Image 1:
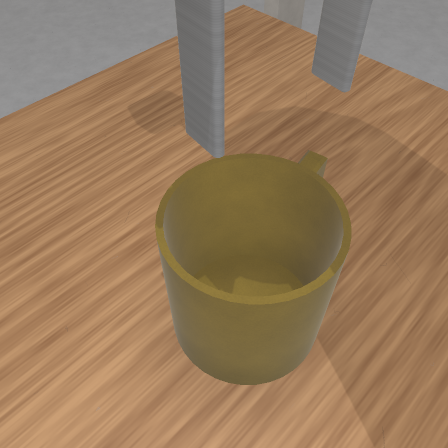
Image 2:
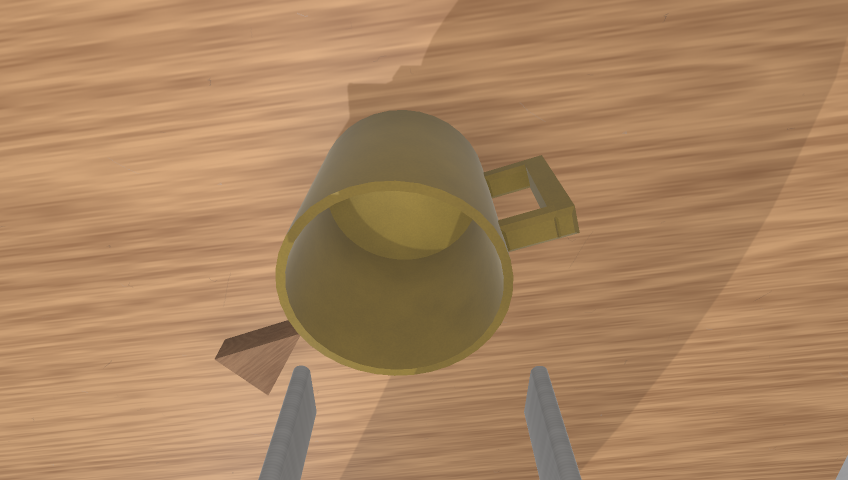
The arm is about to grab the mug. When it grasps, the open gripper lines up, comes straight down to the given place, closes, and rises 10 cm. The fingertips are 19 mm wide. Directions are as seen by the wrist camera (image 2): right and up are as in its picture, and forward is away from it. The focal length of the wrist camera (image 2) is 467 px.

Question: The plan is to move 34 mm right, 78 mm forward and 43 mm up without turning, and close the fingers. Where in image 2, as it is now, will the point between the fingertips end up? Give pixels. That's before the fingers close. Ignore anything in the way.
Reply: (501, 233)

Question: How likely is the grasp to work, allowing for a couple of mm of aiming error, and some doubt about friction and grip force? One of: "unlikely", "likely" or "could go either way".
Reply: likely
